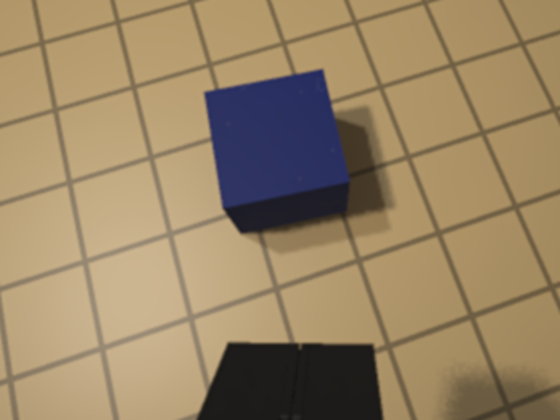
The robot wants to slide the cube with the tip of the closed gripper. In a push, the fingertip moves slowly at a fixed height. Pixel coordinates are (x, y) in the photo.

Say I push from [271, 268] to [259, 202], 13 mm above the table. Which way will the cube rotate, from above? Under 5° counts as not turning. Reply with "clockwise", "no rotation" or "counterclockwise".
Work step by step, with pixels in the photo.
In the photo, it goes mostly up.
The center of mass is at [279, 155]. Projected to the push's height, it's at [282, 164].
The push's line passes left of the center of mass.
Pushing up, left of the center of mass, turns it clockwise.
Answer: clockwise
